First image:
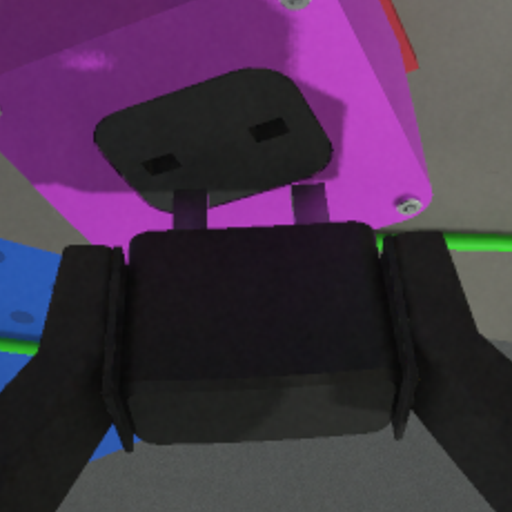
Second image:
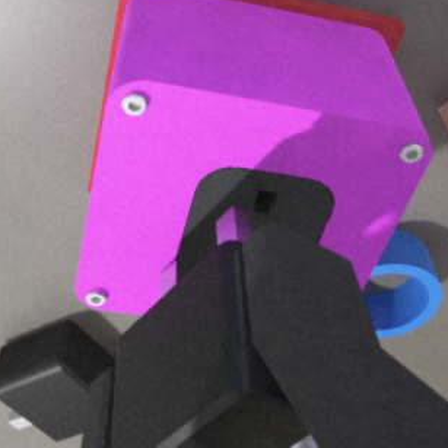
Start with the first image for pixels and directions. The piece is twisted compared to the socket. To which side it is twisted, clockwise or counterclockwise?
Clockwise
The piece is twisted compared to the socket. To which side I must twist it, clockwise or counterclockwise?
Counterclockwise
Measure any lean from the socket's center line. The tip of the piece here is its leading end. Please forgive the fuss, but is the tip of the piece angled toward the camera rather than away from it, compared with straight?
No
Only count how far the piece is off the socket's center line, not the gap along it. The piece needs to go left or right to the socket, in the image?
Left
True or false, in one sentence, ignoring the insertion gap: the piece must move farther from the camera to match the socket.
False, it must not move farther from the camera.
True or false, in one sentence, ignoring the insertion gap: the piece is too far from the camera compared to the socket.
True, it is too far from the camera.
